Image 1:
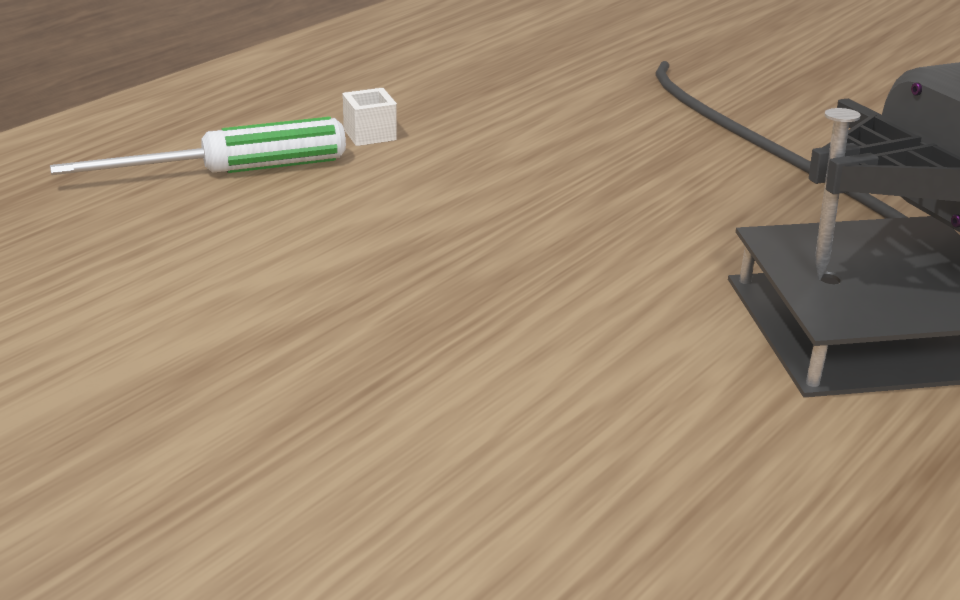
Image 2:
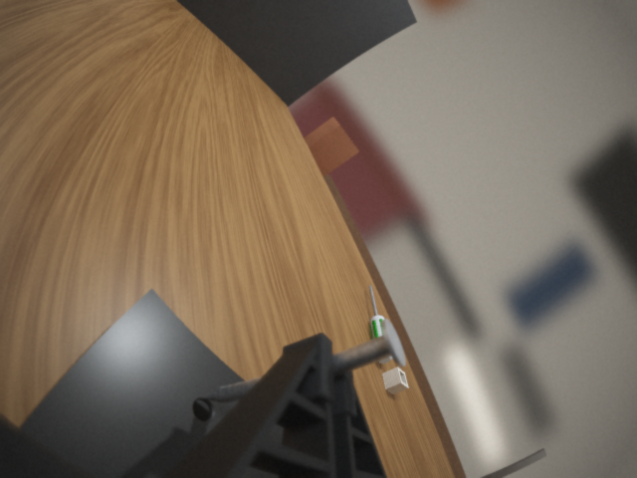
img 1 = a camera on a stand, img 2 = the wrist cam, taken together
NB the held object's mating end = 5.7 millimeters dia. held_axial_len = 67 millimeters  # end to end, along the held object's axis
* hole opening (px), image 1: [830, 277]
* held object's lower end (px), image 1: [819, 279]
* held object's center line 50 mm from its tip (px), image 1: [836, 158]
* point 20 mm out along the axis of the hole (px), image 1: [839, 233]
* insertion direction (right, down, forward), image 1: [-0.03, 0.84, 0.54]
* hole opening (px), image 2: [203, 410]
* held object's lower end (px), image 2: [207, 398]
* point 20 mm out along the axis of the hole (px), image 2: [240, 400]
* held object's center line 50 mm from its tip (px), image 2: [333, 365]
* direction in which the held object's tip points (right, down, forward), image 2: [-0.85, 0.46, 0.27]
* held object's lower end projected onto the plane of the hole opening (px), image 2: [206, 398]
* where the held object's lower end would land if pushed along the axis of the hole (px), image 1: [819, 279]
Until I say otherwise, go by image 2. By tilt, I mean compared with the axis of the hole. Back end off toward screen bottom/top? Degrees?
Toward screen bottom, 4°
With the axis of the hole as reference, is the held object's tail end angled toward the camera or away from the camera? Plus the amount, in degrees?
away, 4°
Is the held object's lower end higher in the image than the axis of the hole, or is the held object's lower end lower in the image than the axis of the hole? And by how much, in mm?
higher, 3.8 mm
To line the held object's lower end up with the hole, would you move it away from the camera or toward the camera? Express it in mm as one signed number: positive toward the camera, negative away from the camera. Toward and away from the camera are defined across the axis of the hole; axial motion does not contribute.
3.1
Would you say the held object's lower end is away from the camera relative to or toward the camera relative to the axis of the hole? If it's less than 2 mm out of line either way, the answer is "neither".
away
